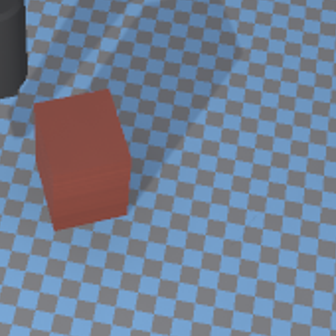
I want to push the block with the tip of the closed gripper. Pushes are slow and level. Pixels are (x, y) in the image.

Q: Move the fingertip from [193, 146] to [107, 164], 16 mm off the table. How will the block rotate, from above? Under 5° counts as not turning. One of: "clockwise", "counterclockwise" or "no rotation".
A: no rotation
